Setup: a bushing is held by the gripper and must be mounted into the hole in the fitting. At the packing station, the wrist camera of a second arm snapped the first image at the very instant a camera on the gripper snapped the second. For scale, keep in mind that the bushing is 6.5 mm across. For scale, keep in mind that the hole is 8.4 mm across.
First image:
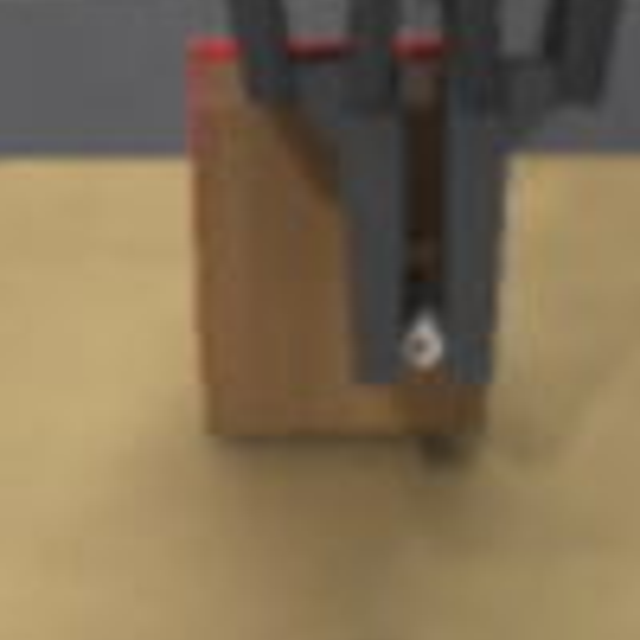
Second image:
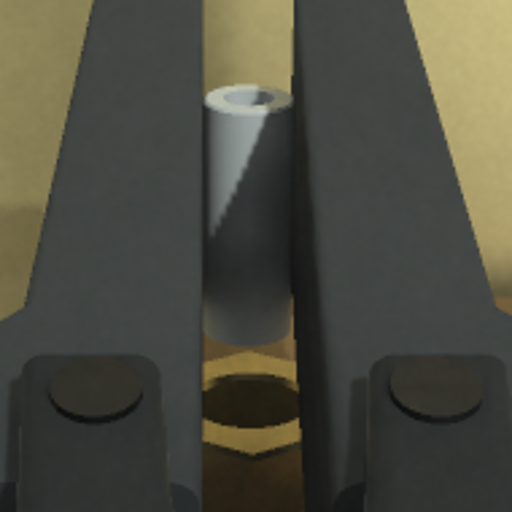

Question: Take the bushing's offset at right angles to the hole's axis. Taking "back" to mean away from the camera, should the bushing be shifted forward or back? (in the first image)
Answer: back
